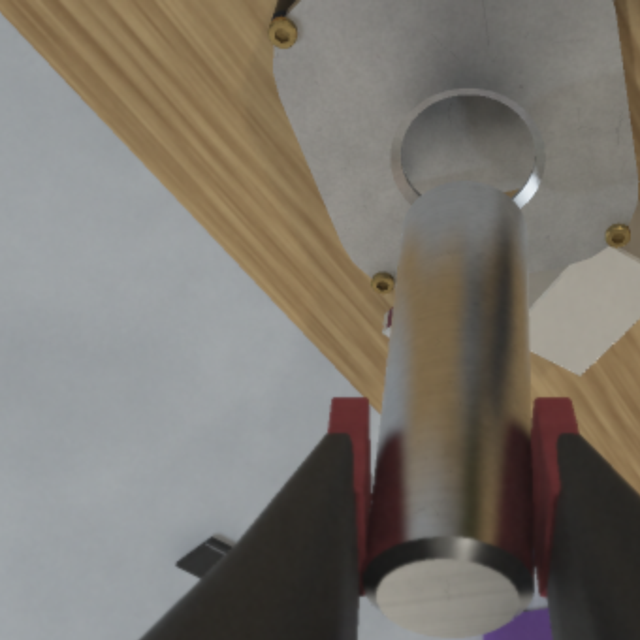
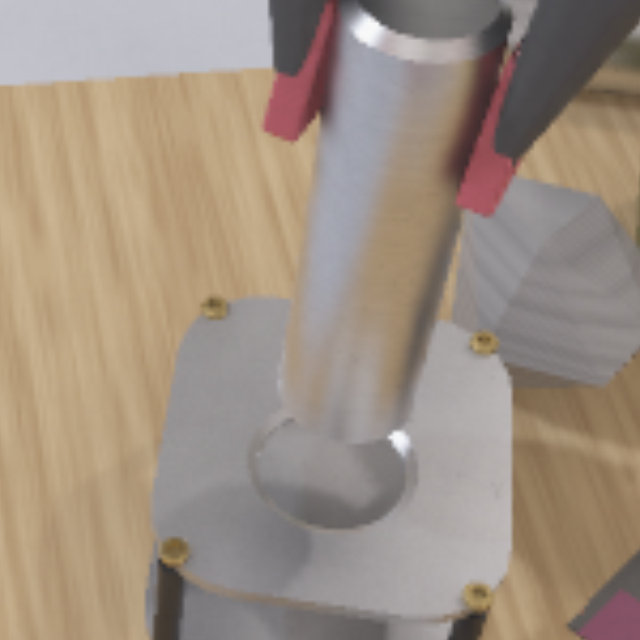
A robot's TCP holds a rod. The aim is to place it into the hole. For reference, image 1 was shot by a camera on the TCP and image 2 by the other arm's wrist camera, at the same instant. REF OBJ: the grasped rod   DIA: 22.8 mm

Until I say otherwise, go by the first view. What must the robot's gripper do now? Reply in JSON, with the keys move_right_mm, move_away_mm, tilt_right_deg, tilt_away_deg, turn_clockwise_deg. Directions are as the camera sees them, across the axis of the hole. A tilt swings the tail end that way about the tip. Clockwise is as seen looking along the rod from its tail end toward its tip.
{"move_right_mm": -0.1, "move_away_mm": -1.2, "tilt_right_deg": 0, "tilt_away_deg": 1, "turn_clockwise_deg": 0}
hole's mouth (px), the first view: (467, 161)
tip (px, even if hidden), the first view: (464, 229)
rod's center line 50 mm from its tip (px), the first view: (455, 430)
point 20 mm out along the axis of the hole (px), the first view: (464, 225)
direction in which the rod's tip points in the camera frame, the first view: [0.06, -0.78, 0.62]
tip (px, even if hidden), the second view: (345, 397)
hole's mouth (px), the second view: (332, 464)
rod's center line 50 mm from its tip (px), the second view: (391, 172)
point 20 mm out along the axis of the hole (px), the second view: (347, 391)
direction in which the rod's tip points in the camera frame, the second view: [-0.01, 0.65, 0.76]
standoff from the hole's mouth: 19.8 mm
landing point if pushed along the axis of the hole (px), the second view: (330, 469)
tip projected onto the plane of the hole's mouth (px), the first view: (467, 167)
